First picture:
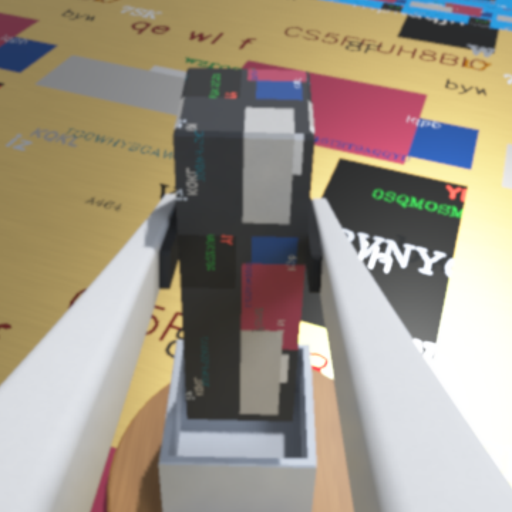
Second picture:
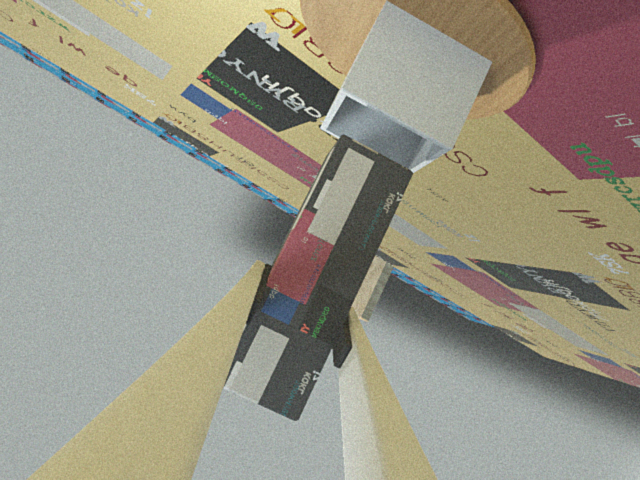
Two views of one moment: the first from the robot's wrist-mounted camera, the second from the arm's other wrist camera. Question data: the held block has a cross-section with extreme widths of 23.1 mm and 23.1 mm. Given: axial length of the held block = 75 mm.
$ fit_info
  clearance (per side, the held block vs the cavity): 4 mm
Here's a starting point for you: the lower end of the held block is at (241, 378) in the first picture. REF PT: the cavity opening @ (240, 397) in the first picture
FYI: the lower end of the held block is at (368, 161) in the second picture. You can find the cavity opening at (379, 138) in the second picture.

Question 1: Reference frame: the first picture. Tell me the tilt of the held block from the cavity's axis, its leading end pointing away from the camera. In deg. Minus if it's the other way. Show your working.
If it were straight, the held block would be seen about 38° from end-on
It's seen about 38° from end-on
Its rear end leans 38 - 38 = 0°
So: 0

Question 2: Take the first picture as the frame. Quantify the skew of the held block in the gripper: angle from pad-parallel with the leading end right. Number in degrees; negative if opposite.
0

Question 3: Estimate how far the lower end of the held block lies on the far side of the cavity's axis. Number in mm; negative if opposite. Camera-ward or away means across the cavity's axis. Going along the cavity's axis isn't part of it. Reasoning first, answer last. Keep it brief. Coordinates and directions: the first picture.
The first picture: leading end at (241, 378), cavity at (240, 397)
The second picture: leading end at (368, 161), cavity at (379, 138)
Let g be the gap along the axis, d the offset away from the first picture's camera, and s the offset to the right in the first picture
s ≈ 0.1 mm
In the first picture it looks 4.1 mm out along the axis: 0.6 g + 0.8 d = 4.1
In the second picture it looks 7.7 mm out along the axis: 0.93 g + 0.37 d - 0.04 s = 7.7
Solving: g = 8.9 mm, d = -1.6 mm
So: -1.6
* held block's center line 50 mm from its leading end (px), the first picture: (244, 210)
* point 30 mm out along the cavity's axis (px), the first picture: (242, 309)
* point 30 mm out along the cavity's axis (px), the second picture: (337, 224)
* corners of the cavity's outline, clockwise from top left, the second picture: (346, 95), (443, 148), (405, 172), (325, 129)
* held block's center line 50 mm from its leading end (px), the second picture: (295, 312)
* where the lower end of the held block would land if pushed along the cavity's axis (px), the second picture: (380, 136)
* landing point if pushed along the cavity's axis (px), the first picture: (241, 403)

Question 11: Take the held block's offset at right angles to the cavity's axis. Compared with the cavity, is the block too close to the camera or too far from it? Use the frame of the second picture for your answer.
Too close

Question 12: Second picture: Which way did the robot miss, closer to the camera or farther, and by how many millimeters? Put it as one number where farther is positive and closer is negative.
-1.5 mm
